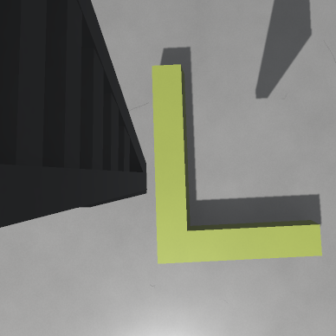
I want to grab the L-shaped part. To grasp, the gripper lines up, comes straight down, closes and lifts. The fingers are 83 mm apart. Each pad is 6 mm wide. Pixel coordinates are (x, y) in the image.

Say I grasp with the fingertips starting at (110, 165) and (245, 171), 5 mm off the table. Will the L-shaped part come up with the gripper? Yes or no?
Yes
